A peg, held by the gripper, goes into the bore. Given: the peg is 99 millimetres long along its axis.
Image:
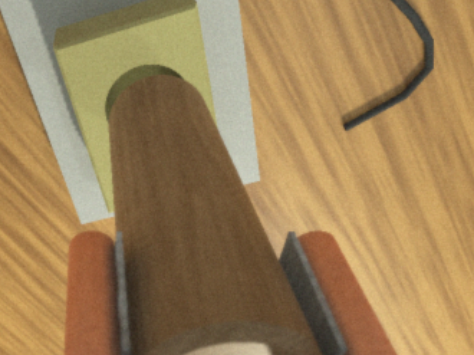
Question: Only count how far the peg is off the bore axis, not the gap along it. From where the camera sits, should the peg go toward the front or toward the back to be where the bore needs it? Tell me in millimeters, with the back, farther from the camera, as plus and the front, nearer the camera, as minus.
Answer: +5.5 mm

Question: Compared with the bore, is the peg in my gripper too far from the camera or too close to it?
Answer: It's too close to the camera.

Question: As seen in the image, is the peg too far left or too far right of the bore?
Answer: Too far right

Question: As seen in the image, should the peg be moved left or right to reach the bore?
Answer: Left
